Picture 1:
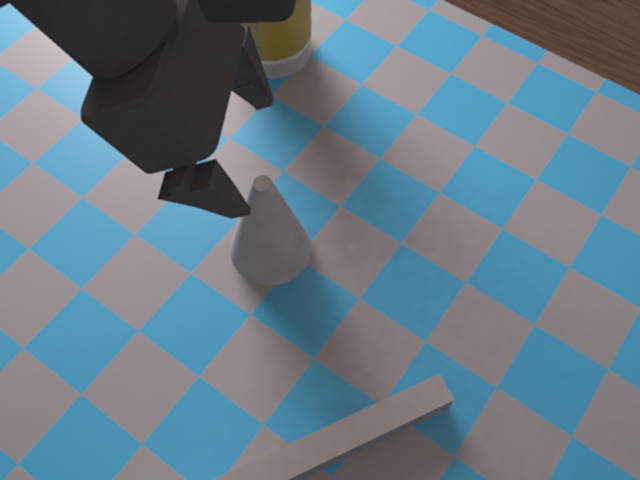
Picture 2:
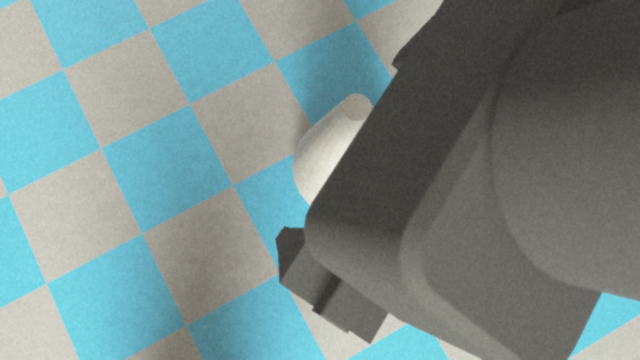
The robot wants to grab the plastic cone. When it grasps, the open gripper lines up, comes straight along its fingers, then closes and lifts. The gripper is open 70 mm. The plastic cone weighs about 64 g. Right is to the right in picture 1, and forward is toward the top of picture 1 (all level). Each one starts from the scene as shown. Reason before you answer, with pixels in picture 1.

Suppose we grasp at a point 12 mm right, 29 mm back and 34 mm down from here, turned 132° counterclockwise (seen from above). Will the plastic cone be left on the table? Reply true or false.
Open fingertips: (226, 261) and (325, 201)
Their height above the table: 44 mm
Way in: clear.
The fingers overlap it by 6 mm from their tips.
They meet a corner or a slope.
That's too steep for friction to hold.
Answer: true

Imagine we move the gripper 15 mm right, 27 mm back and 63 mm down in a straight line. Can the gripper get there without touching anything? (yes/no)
Path of the gripper's tip: (254, 156) to (283, 251)
Height above the table: 78 mm to 15 mm
After 55 mm, the body of the gripper hits the plastic cone at (252, 182).
Answer: no

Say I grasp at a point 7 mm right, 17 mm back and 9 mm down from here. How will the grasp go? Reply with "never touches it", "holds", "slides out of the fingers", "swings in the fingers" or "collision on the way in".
Open fingertips: (256, 244) and (276, 141)
Their height above the table: 69 mm
Way in: clear.
The fingers overlap it by 10 mm from their tips.
Width at the pads: 15 mm
Once gripped, the pads press on it about 20° from head-on.
Weight: about 64 g
Center of mass: (268, 230)
The pads can hold that.
Answer: holds
